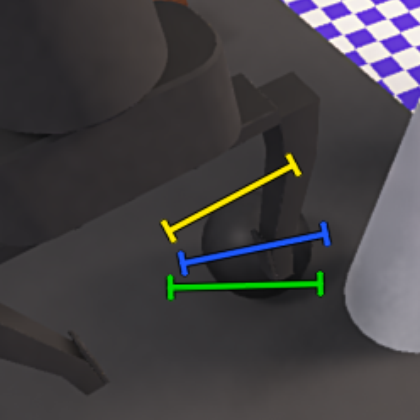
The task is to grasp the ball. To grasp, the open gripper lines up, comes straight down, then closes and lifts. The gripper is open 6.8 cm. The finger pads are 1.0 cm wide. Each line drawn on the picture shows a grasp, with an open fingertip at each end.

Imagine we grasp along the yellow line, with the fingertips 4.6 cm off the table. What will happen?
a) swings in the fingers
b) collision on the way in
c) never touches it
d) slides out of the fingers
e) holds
d
